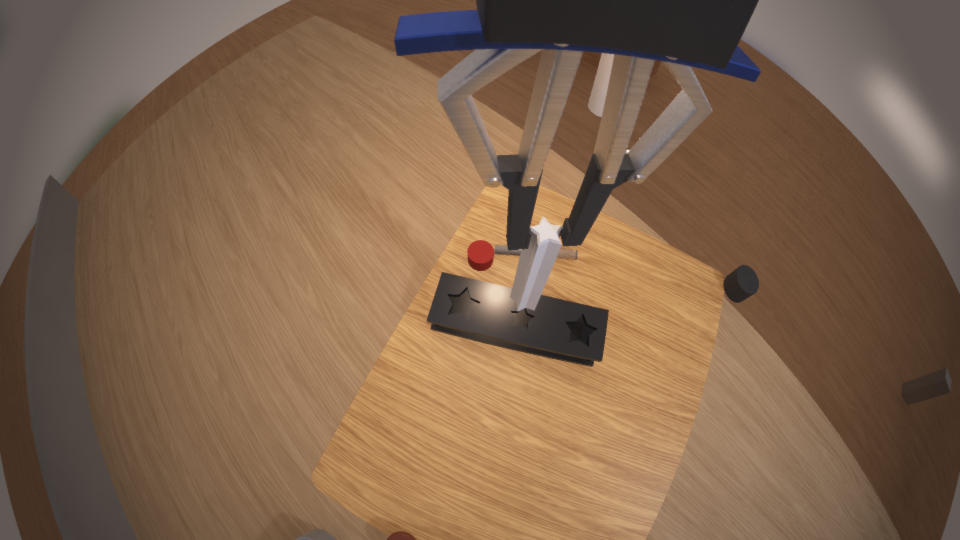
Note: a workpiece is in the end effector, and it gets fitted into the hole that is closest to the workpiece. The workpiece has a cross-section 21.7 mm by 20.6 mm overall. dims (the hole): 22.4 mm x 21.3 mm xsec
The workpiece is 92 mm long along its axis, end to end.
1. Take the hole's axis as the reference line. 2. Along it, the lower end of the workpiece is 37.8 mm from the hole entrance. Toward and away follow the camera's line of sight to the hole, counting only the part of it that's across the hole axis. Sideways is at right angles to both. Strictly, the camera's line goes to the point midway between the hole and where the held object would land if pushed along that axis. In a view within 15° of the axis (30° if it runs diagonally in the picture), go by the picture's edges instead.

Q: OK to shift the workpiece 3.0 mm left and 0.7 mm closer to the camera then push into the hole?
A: No. That move goes the wrong way. Swing the workpiece's back end 5° closer to the camera, pivoting on its bottom. Roll it 19° clockwise, as seen from its back end. Move the workpiece 3.0 mm right and 0.7 mm closer to the camera. Then slide it straight in.

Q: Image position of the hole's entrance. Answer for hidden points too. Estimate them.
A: x=521, y=317

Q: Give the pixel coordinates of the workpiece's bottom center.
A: x=524, y=300

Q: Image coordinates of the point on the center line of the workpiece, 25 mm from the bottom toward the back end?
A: x=528, y=286

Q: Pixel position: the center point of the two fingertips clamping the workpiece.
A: x=544, y=240

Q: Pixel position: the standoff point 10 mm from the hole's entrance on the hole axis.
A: x=523, y=313

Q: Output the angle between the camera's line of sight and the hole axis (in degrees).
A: 18

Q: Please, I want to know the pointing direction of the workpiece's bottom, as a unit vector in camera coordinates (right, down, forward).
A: [-0.03, 0.49, 0.87]

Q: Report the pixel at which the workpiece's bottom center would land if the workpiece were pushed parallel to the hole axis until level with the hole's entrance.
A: x=519, y=315
